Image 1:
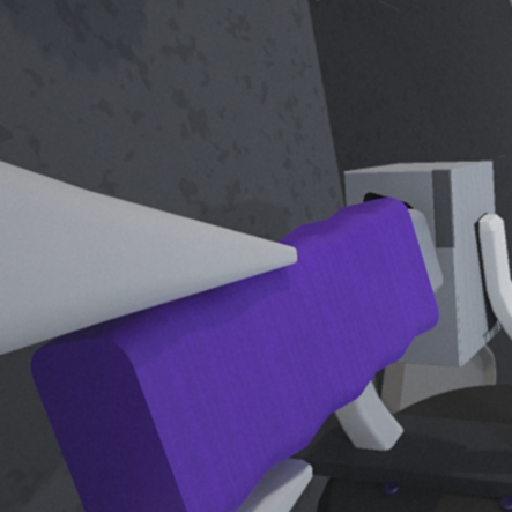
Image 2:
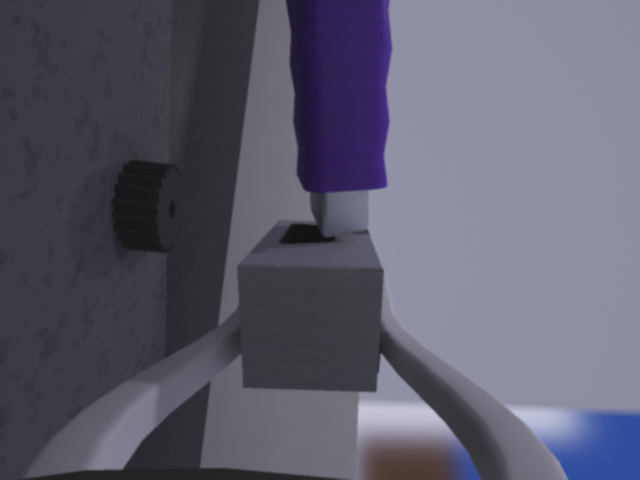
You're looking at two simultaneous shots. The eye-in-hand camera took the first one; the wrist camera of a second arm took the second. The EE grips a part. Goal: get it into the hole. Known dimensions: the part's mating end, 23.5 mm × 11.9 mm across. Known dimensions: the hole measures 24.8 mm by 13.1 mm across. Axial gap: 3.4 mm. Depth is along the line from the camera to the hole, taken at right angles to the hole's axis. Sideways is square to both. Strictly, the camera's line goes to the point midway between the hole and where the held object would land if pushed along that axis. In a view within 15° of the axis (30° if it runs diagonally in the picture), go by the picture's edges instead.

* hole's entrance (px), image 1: (391, 245)
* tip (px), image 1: (412, 251)
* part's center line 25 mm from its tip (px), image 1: (344, 295)
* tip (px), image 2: (338, 221)
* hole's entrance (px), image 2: (310, 232)
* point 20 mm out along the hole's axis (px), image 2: (310, 154)
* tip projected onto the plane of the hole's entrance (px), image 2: (337, 234)
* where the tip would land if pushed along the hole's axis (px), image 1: (419, 248)
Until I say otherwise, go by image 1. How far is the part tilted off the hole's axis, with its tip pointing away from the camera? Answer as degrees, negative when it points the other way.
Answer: -5
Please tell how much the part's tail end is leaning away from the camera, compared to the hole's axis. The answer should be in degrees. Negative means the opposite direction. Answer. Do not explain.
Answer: 5
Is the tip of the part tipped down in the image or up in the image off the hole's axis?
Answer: up
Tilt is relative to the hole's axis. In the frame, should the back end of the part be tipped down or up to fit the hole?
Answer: up
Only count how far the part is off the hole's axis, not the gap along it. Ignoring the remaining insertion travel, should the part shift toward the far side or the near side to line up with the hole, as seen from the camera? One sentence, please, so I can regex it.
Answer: It should shift toward the far side.
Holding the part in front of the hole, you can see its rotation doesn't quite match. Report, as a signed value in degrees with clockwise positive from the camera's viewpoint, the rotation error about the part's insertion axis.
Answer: -11 degrees
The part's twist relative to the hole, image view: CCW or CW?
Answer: CCW
